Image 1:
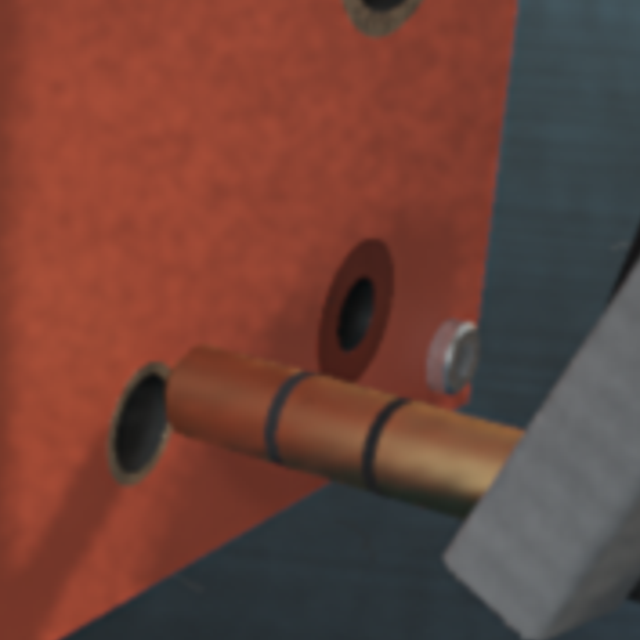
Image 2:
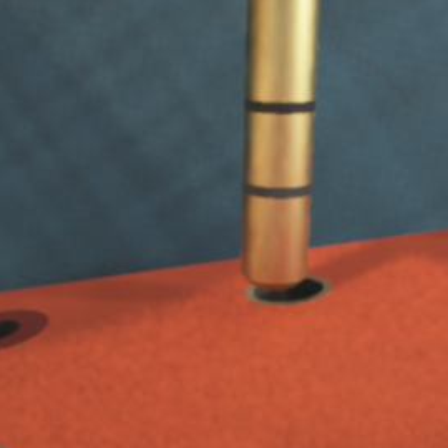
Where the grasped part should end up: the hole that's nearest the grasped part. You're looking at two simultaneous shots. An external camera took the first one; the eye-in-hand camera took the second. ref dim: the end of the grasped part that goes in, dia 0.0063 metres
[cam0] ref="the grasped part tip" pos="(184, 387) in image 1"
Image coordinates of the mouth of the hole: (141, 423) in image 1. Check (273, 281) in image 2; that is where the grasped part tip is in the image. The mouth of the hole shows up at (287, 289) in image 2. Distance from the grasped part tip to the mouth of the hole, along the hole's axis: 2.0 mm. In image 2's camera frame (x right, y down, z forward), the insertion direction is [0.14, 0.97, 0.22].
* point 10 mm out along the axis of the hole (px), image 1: (273, 461)
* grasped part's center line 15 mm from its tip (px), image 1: (371, 441)
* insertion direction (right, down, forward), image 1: [-0.76, -0.25, 0.60]
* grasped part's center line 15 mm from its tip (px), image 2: (278, 126)
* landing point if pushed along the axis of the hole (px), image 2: (275, 301)
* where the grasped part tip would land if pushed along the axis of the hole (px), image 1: (158, 380)
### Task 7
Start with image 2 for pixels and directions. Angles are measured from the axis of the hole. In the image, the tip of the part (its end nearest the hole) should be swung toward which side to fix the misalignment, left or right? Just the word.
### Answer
right
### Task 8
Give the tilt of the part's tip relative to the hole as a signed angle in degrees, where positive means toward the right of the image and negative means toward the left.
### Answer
-8.0°
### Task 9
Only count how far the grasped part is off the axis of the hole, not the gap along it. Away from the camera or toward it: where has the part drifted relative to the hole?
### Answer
Toward it
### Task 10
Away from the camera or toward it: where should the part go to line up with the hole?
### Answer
Away from it
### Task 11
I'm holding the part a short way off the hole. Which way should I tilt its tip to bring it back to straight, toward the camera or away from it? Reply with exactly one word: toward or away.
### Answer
toward
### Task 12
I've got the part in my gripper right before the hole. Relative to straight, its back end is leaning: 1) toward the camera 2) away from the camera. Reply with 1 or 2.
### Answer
1
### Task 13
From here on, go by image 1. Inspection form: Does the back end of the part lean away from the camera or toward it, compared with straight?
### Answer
The back end leans 8.2° toward the camera.
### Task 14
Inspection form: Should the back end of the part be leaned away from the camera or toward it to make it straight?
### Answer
The back end should be leaned 8.2° away from the camera.
